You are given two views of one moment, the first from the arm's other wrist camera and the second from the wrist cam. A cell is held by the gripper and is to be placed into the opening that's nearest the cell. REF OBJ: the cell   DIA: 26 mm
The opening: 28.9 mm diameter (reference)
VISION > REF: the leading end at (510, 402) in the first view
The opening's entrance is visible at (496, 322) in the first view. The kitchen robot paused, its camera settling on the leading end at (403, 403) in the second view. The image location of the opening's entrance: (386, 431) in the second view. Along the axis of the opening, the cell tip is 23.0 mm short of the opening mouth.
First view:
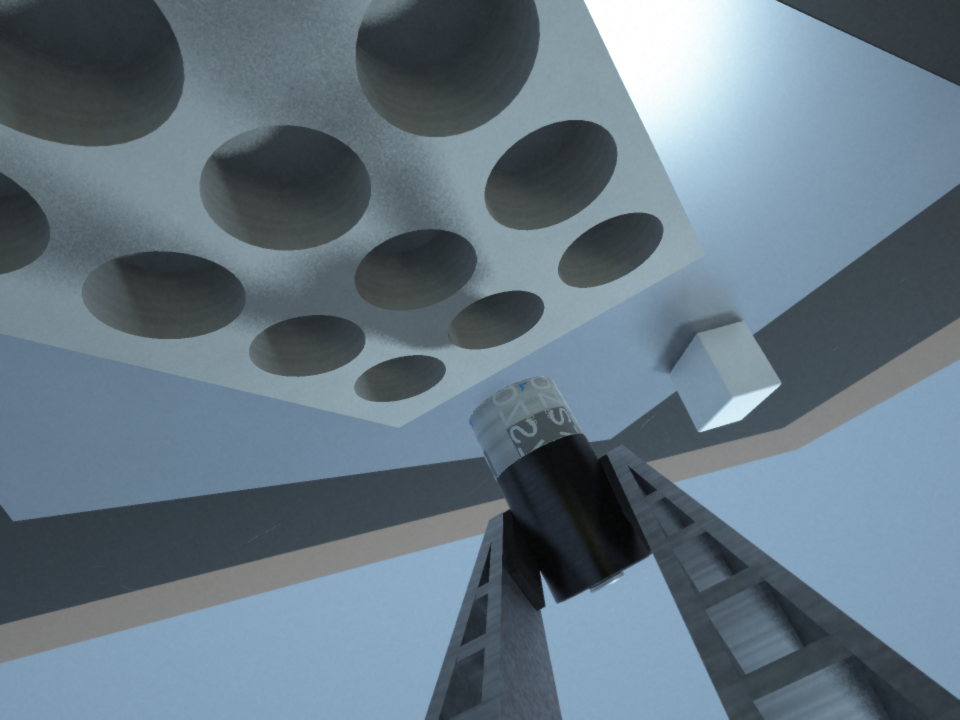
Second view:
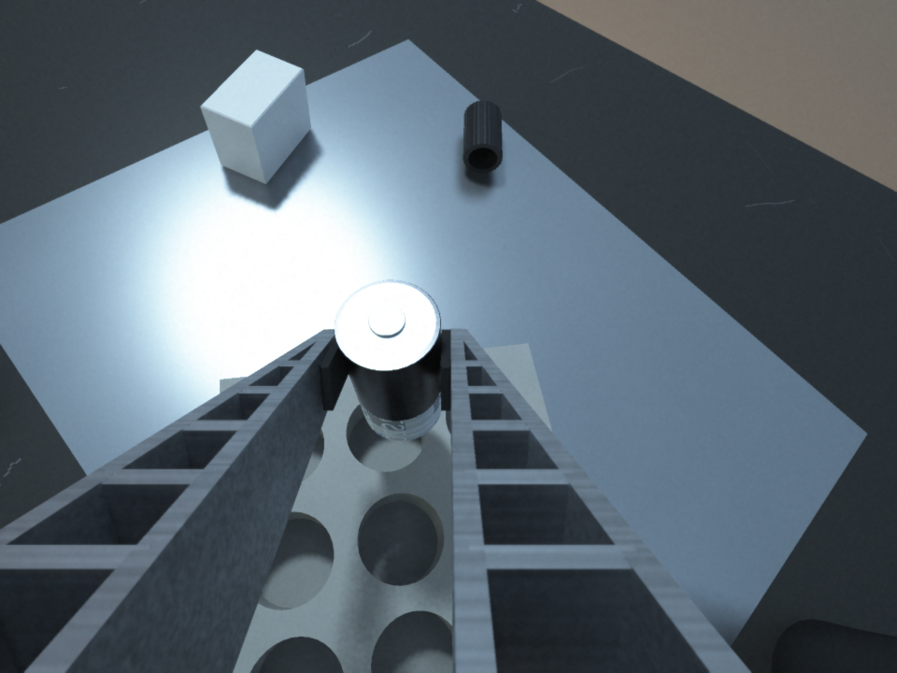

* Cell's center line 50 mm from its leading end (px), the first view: (605, 579)
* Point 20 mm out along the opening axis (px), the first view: (518, 382)
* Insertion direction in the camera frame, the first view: [-0.28, -0.85, 0.45]
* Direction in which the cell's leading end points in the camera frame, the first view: [-0.43, -0.81, 0.41]
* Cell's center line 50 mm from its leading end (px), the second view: (387, 322)
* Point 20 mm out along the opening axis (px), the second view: (388, 414)
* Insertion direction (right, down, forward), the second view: [-0.14, 0.43, 0.89]
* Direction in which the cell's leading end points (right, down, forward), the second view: [0.00, 0.50, 0.86]
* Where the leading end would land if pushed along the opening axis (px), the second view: (399, 423)
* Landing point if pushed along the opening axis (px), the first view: (486, 333)
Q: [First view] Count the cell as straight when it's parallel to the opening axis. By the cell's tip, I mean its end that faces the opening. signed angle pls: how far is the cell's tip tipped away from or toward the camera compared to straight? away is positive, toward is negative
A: -3°
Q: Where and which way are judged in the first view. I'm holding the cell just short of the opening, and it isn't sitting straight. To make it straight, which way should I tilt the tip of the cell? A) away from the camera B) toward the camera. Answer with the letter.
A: A
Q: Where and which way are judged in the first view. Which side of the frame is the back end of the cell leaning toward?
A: Right
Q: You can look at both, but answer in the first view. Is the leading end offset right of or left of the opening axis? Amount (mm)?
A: Left, 3.8 mm
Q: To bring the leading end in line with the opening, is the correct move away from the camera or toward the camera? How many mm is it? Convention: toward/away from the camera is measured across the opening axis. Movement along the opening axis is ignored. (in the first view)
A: Toward, 4.1 mm
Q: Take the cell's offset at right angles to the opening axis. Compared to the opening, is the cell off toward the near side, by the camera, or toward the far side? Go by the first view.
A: Toward the far side, 4.1 mm.
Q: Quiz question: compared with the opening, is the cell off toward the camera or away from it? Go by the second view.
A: Away from it
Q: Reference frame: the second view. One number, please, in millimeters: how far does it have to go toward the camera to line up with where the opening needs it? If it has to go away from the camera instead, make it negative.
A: +3.7 mm
